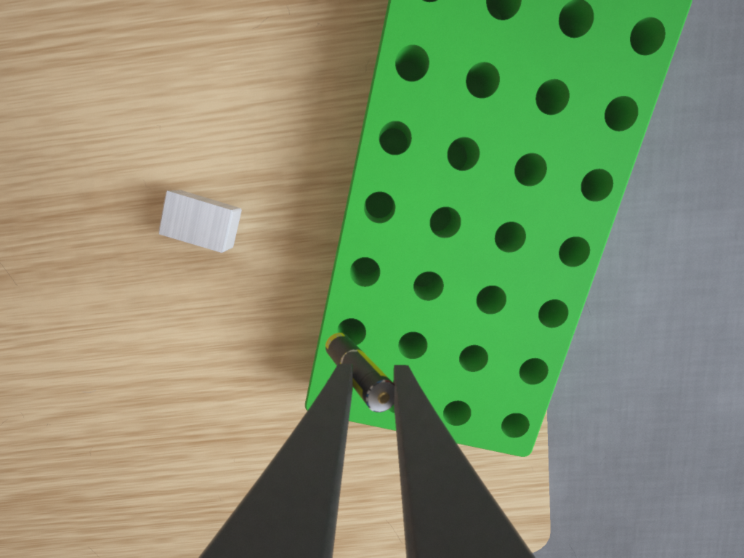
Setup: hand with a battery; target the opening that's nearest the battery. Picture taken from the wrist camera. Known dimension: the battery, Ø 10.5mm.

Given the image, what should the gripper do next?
Tilt the battery's rear end 22.5° left and 5.1° farther from the camera, pivoting on its tip. Shift the battery 5 mm right. Then slide it straight in.

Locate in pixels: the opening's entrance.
[351, 332]

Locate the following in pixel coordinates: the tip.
[337, 345]

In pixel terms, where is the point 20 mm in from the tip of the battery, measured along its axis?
[355, 365]

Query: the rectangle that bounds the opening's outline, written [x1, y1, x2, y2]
[336, 318, 366, 345]

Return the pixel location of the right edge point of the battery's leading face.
[349, 345]

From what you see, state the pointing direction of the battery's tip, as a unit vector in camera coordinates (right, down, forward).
[-0.38, -0.20, 0.90]

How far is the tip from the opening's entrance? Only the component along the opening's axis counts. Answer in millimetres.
16 mm

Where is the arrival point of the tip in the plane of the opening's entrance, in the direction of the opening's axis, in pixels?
[341, 330]

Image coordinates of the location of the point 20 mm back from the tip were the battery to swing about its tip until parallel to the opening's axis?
[332, 367]
